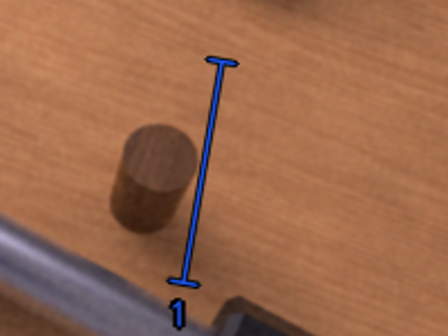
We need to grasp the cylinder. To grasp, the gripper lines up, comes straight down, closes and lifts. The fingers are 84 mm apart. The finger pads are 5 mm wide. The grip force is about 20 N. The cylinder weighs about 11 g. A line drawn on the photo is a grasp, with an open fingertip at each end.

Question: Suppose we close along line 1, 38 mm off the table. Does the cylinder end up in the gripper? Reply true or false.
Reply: false
